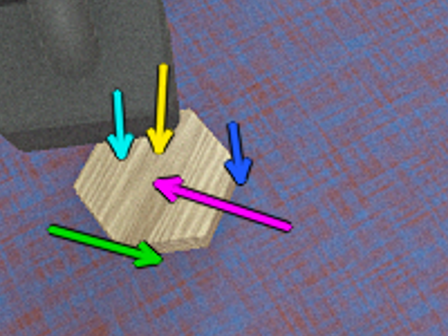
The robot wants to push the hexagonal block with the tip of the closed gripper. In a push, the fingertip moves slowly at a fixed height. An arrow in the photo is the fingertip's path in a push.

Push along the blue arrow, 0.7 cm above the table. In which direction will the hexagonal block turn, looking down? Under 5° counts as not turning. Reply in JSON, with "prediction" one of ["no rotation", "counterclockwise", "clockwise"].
{"prediction": "clockwise"}

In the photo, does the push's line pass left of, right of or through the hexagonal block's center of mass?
Right of it

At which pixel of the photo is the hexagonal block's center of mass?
[158, 181]

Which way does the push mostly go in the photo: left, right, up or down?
down

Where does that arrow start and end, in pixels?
From [232, 125] to [240, 180]
